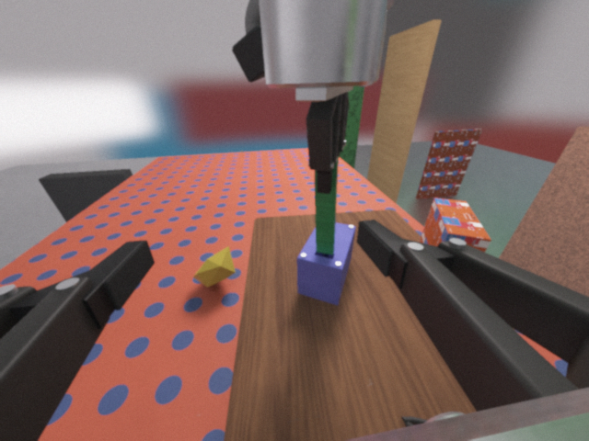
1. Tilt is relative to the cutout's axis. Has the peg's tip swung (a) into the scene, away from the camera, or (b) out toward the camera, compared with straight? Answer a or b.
a
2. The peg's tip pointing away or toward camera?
away
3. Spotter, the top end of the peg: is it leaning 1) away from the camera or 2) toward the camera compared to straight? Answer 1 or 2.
2
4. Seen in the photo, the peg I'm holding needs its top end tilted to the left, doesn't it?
No
